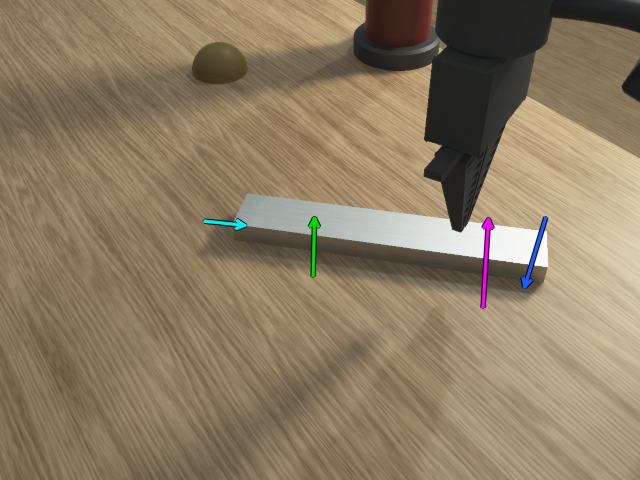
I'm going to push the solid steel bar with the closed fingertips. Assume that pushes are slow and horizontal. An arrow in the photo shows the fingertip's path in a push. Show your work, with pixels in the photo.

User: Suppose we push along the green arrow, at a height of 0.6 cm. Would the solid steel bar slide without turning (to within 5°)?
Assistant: Center of mass: (387, 235)
Path: (313, 275) to (314, 218)
Looking along the push, its line passes 5.3 cm left of the center of mass.
Pushing on the left turns it clockwise.
Answer: No.
